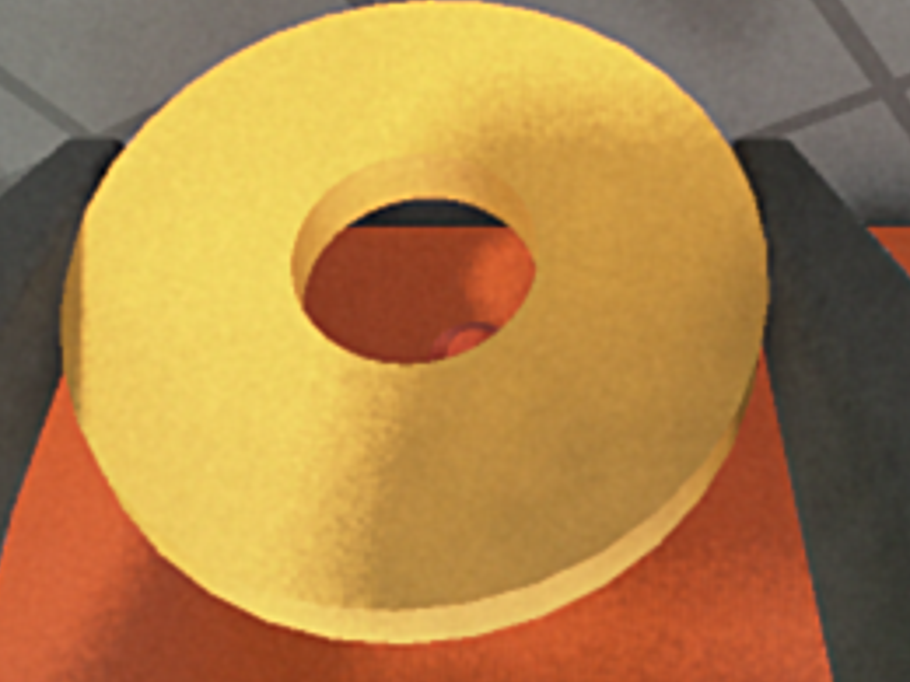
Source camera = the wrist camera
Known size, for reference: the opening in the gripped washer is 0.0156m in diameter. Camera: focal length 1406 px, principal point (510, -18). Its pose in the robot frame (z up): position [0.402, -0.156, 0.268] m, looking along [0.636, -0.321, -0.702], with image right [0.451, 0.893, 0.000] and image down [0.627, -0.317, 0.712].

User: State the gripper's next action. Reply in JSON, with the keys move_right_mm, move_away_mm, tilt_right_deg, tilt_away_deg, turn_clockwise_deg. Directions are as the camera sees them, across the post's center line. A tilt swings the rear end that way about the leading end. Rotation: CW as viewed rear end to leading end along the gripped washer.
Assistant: {"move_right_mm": 3.3, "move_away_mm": 0.9, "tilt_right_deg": 2, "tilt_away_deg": 0, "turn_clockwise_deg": 0}

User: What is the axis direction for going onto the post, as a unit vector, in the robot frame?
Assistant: [0.89, -0.45, 0.00]

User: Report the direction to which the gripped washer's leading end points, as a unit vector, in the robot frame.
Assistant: [0.91, -0.41, 0.00]

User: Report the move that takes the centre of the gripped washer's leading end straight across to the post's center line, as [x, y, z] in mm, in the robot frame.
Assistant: [1.5, 2.9, -1.2]

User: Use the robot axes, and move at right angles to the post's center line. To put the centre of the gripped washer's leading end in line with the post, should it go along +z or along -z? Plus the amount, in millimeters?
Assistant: 1 mm -z
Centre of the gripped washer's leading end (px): (421, 294)
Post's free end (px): (474, 352)
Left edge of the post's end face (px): (448, 354)
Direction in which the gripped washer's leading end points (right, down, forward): [0.04, 0.70, 0.71]
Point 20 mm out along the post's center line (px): (468, 183)
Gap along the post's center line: 9 mm
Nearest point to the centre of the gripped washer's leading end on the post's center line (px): (471, 279)
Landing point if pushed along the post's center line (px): (427, 367)
